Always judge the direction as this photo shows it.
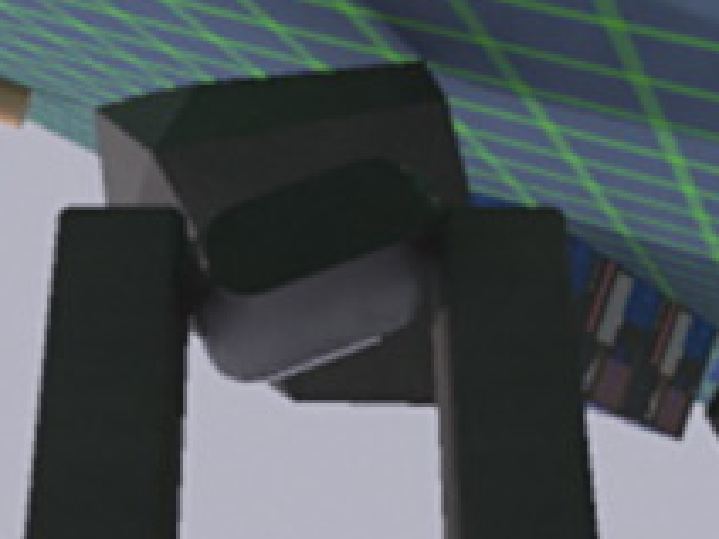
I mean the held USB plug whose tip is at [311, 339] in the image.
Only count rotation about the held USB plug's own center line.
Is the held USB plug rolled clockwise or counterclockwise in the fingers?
Counterclockwise

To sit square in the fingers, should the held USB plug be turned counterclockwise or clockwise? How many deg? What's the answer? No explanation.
Clockwise, 21 deg
